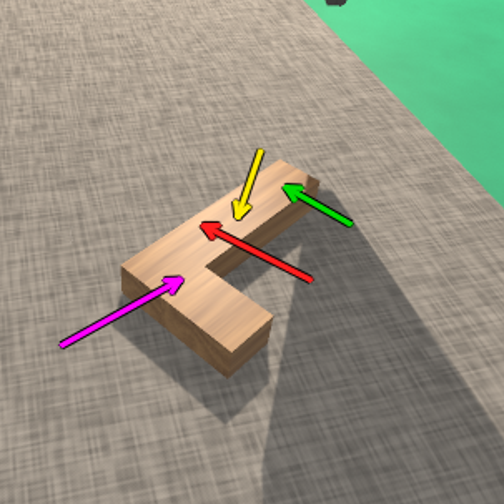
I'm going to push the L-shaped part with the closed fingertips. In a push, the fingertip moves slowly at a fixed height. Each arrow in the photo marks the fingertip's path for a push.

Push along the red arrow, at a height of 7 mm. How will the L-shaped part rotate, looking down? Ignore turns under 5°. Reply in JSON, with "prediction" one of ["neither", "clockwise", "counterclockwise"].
{"prediction": "counterclockwise"}

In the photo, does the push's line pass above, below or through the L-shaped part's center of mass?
Above it

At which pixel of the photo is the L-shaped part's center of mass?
[224, 253]

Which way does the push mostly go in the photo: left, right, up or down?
left

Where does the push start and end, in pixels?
From [310, 279] to [203, 225]
